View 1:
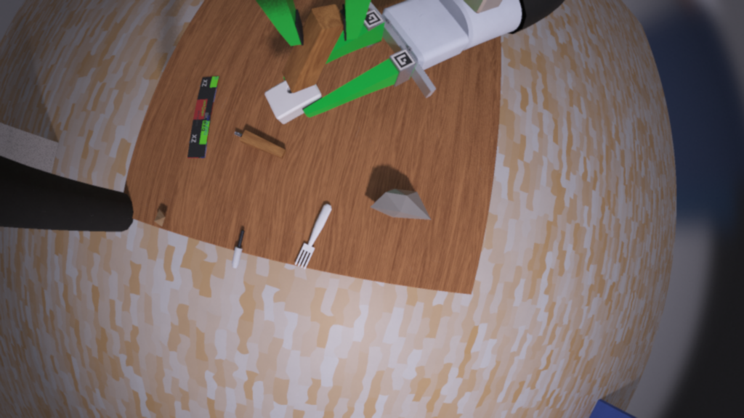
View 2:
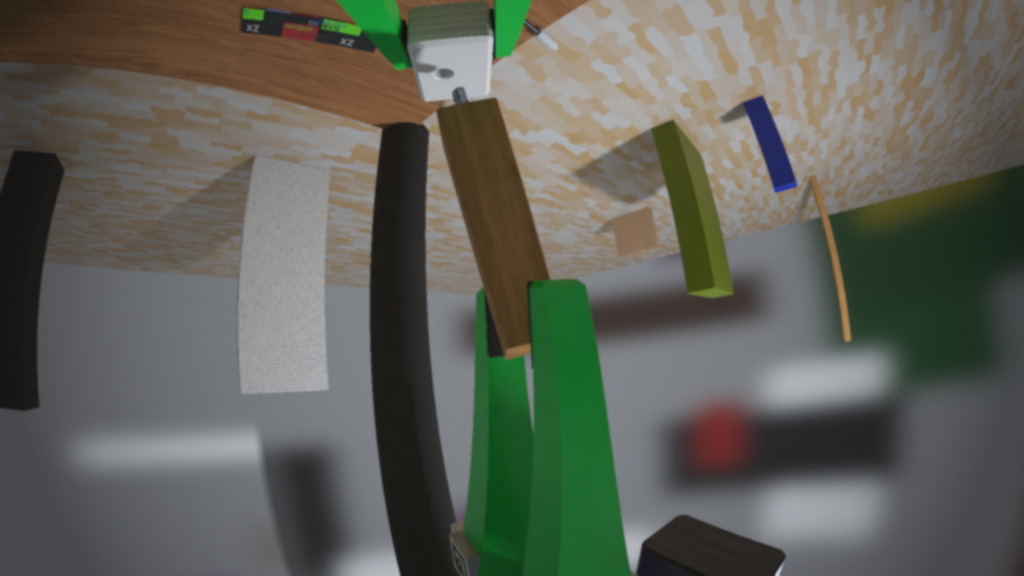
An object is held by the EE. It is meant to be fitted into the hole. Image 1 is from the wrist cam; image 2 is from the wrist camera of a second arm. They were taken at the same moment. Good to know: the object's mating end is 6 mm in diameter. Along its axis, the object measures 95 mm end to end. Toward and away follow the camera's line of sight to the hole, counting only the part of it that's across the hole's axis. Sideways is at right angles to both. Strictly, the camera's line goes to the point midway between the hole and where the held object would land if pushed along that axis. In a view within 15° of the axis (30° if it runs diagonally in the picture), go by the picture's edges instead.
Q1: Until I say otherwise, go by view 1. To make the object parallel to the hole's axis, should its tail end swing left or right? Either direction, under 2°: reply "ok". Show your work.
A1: Leading end at [294, 87]
50 mm back along its center line: [308, 57]
If it were straight, that would be at [279, 60]
The difference has a component of 26.7 px right
At about 1.58 px/mm, that's 26.7 / 1.58 = 16.9 mm
Its tail end leans asin(16.9 / 50) = 20° that way, so its leading end points left
=> Left
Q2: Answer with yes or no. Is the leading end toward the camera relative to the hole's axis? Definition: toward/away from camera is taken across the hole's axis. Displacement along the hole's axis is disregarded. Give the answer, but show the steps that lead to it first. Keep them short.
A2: View 1: leading end at [294, 87], hole at [290, 89]
View 2: leading end at [459, 92], hole at [443, 74]
Let g be the gap along the axis, d the offset away from view 1's camera, and s the offset to the right in view 1
s ≈ 3.4 mm
In view 1 it looks -0.5 mm out along the axis: 0.42 g + 0.91 d - 0.02 s = -0.5
In view 2 it looks 7.2 mm out along the axis: 0.83 g + 0.05 d - 0.56 s = 7.2
Solving: g = 11.3 mm, d = -5.7 mm
=> Yes
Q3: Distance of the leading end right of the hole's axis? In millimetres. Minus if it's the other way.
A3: 3.4
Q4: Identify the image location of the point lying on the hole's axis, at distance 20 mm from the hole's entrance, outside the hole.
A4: [285, 80]
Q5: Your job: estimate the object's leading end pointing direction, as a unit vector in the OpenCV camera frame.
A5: [-0.43, -0.02, 0.90]
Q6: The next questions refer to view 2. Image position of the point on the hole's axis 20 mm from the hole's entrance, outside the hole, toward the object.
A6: [445, 118]
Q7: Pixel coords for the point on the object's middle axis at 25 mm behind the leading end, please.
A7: [472, 137]
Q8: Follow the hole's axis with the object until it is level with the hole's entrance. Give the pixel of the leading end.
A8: [457, 67]
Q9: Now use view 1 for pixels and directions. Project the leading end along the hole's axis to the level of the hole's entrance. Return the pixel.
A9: [297, 92]
